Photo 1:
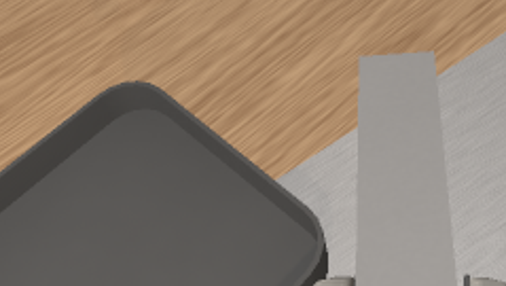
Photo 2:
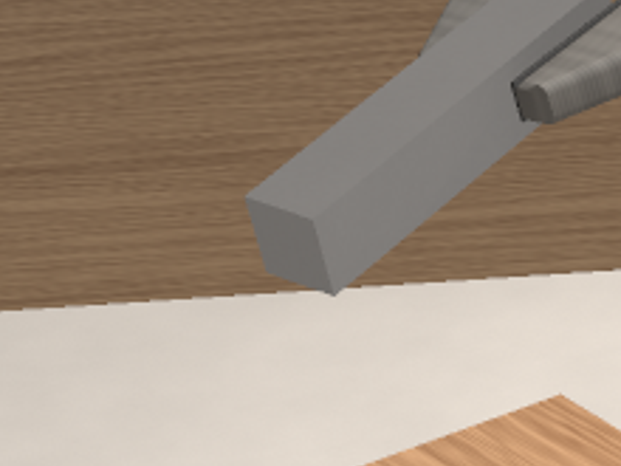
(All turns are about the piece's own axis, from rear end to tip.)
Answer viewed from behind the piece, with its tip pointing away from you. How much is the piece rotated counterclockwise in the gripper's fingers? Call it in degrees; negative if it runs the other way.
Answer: 4
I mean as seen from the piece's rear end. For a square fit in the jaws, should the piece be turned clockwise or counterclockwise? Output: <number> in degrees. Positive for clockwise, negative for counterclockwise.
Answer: 4
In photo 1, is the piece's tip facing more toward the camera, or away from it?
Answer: Away
